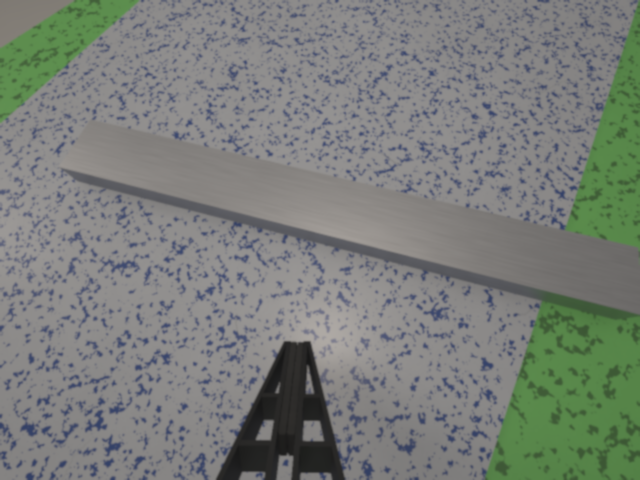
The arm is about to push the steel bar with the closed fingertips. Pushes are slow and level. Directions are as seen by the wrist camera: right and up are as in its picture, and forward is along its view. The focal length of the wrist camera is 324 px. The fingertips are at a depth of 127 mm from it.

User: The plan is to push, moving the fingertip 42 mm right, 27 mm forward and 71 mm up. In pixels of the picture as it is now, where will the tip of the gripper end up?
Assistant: (389, 182)

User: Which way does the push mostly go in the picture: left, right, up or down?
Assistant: up

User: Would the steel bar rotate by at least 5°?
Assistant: Yes

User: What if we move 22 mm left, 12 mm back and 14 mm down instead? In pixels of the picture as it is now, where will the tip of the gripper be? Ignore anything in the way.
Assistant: (233, 402)

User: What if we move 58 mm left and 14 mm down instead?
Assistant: (149, 386)

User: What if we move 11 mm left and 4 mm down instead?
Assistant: (268, 360)

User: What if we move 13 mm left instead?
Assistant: (264, 351)
